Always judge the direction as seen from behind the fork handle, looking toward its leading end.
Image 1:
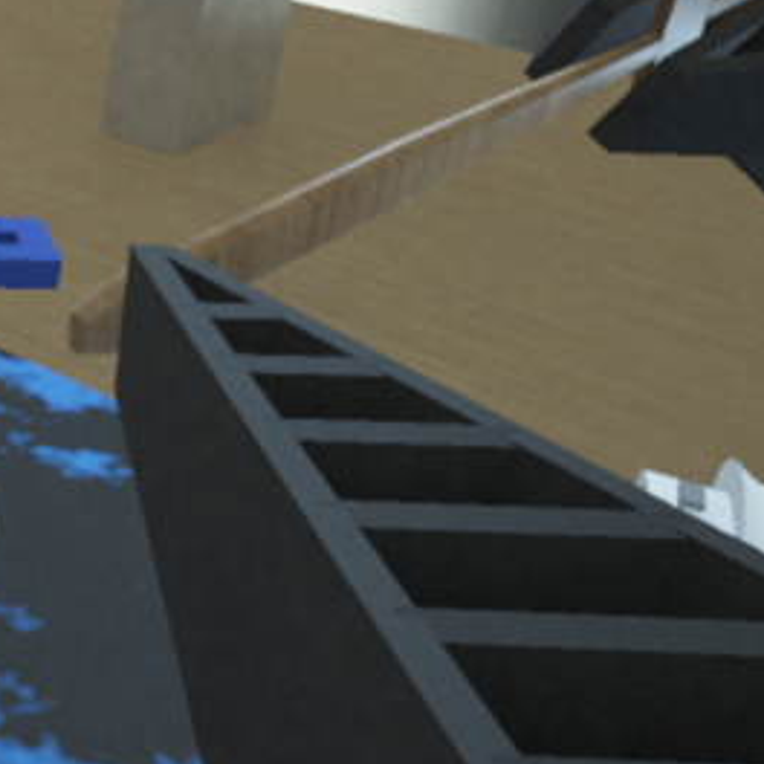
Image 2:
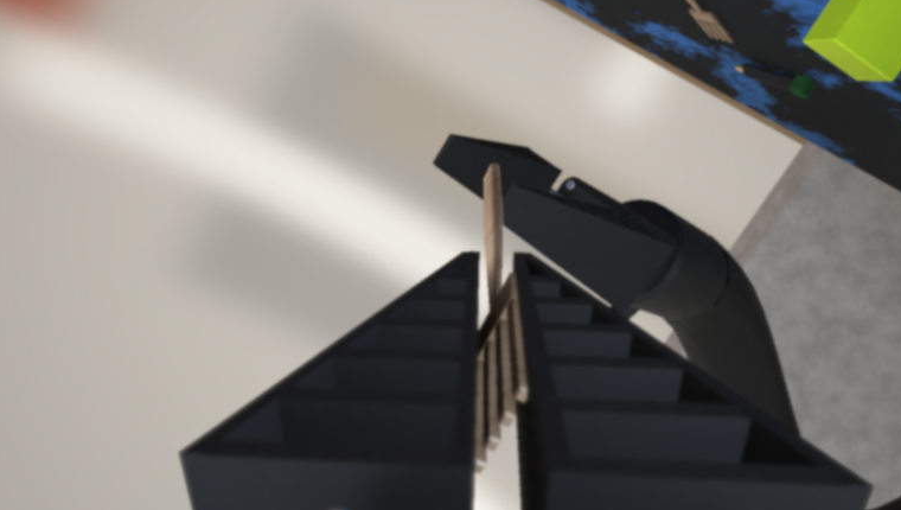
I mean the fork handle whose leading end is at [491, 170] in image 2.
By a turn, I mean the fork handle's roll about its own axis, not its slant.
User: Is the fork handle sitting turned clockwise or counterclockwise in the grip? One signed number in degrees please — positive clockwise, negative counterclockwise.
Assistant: 23

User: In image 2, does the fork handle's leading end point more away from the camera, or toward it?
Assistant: away
